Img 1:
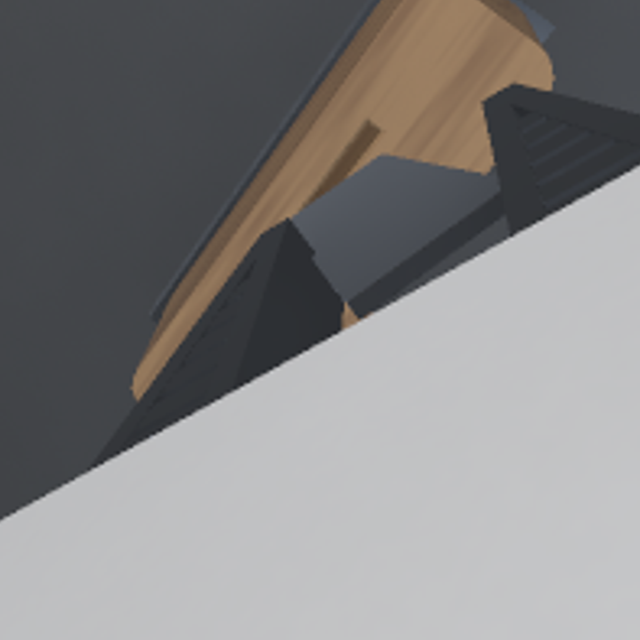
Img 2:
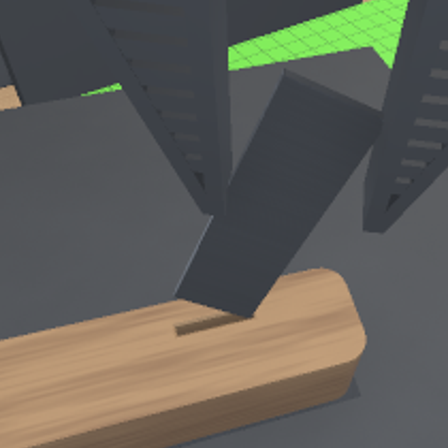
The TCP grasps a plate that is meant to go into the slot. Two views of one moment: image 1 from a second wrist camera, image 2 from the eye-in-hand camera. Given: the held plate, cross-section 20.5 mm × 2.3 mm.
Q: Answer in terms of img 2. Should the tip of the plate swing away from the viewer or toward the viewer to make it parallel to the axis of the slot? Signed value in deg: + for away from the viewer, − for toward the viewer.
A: 3
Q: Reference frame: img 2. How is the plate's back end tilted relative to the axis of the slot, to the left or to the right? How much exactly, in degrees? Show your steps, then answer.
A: Tip at (212, 305)
50 mm back along its center line: (291, 174)
If it were straight, that would be at (197, 180)
The difference has a component of 95.5 px to the right
At about 5.2 px/mm, that's 95.5 / 5.2 = 18.4 mm
Its back end leans asin(18.4 / 50) = 22° that way, so its tip points to the left
So: right, 22°
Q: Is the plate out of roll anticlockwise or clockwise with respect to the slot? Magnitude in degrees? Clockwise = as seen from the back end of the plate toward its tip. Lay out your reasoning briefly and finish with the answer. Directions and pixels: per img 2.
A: Across its tip, its midline runs from (173, 294) to (249, 315)
Matched to the slot, that would run from (174, 306) to (248, 303)
So it's rolled about 22° clockwise
So: clockwise, 22°
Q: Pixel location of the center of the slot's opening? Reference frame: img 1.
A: (340, 173)
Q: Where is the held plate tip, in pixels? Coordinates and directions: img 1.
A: (336, 193)
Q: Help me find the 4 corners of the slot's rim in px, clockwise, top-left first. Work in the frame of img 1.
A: (367, 123), (380, 132), (314, 221), (300, 212)
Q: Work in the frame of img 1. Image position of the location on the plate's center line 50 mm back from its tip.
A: (396, 226)
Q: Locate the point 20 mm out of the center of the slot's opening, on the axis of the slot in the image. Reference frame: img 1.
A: (331, 219)
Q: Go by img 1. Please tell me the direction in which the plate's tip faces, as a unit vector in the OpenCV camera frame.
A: [-0.21, -0.12, 0.97]
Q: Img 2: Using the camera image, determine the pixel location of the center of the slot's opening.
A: (214, 321)
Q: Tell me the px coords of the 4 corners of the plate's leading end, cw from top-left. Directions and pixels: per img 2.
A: (174, 290), (250, 312), (249, 319), (173, 297)
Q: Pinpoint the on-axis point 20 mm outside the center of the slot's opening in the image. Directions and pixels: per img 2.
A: (210, 284)
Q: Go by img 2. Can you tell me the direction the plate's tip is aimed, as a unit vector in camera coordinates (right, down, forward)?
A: [-0.44, 0.50, 0.74]
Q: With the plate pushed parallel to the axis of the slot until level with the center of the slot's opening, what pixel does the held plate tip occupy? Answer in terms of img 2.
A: (214, 321)
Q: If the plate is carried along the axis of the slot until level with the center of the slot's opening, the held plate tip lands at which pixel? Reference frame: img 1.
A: (340, 173)
